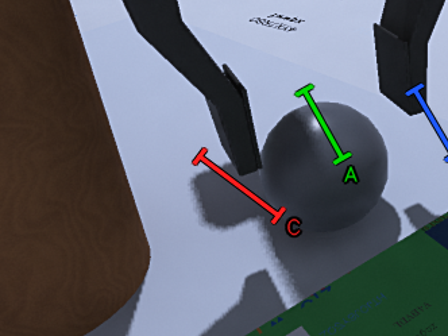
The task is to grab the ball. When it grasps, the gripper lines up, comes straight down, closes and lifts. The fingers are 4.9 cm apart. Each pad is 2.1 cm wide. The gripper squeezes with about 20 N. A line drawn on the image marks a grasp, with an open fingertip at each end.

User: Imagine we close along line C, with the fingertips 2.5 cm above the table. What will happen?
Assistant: A finger catches its edge, and pushes it aside.
